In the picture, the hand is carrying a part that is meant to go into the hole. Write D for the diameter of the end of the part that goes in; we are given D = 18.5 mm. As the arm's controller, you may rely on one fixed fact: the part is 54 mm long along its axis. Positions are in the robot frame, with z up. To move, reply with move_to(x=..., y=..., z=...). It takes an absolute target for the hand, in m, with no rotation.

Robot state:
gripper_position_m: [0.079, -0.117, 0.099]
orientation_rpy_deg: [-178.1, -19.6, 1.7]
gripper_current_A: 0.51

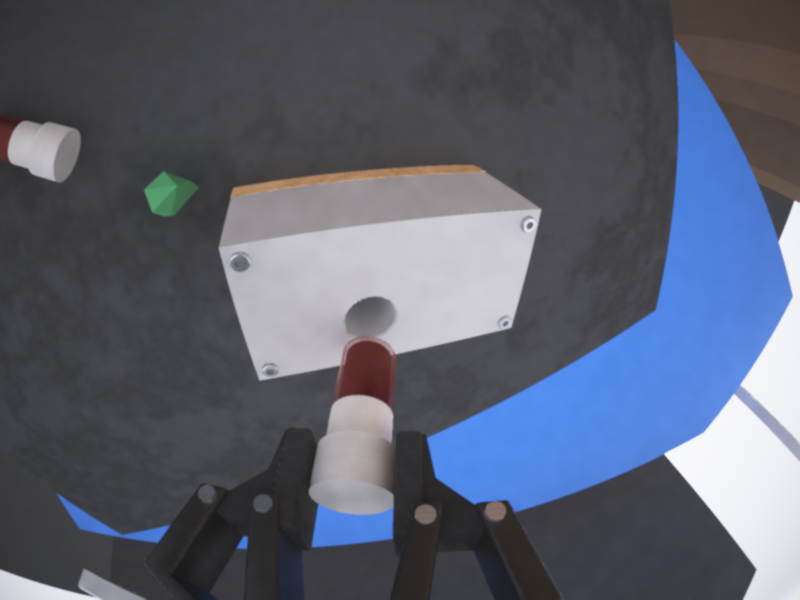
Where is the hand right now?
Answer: [0.079, -0.117, 0.099]
